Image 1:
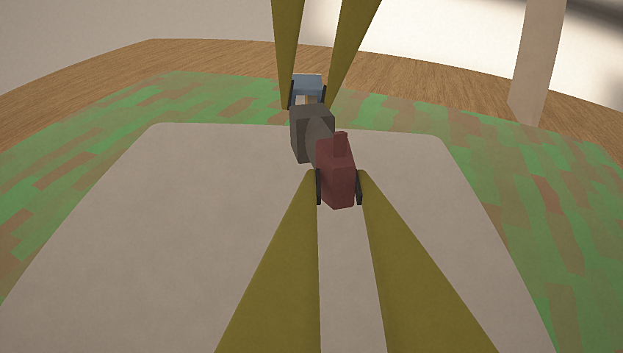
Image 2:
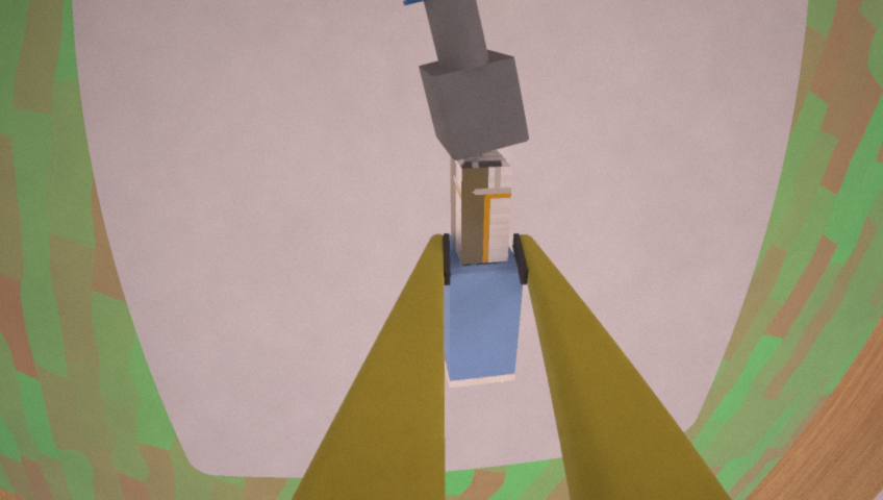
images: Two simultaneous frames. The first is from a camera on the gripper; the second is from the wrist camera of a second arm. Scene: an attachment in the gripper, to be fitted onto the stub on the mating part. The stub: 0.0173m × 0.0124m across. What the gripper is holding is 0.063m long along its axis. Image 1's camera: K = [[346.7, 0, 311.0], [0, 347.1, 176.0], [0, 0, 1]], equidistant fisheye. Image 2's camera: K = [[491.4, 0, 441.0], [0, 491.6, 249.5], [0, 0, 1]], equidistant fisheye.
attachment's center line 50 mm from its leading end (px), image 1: (334, 171)
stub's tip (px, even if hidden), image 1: (306, 125)
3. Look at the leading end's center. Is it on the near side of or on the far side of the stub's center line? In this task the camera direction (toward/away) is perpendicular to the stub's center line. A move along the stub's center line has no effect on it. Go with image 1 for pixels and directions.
near side
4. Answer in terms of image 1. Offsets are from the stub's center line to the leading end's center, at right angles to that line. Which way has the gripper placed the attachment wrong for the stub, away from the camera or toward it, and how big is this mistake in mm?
Toward the camera, 2.4 mm.
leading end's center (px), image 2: (479, 138)
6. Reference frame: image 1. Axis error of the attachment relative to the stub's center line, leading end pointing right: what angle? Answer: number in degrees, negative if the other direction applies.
-12.5
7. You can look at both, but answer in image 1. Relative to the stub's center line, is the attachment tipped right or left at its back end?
right
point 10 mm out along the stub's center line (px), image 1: (305, 133)
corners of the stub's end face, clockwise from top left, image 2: (454, 146), (492, 144), (507, 160), (465, 162)
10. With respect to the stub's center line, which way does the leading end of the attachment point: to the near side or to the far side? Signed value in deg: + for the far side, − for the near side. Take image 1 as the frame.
0.4
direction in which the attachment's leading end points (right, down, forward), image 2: [0.23, 0.85, 0.48]
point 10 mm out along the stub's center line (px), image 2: (480, 114)
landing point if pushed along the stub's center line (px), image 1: (307, 121)
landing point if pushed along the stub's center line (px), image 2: (479, 155)
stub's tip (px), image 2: (479, 153)
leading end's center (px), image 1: (307, 124)
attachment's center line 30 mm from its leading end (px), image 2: (453, 18)
